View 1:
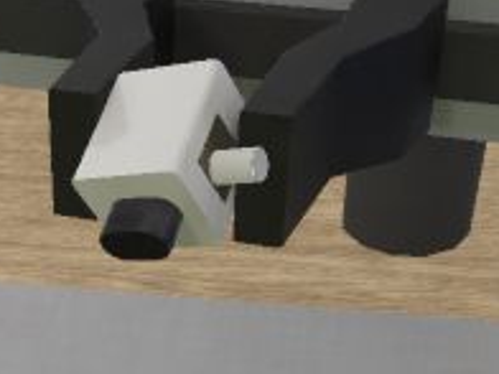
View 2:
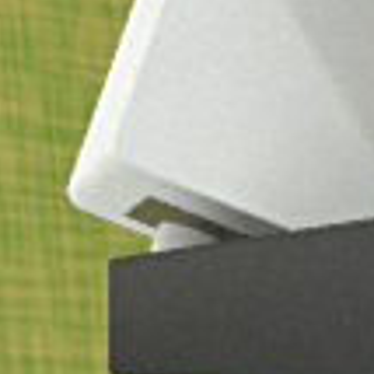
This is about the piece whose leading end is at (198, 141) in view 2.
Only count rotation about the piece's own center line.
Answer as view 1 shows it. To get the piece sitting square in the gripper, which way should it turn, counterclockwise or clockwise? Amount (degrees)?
clockwise, 19 degrees
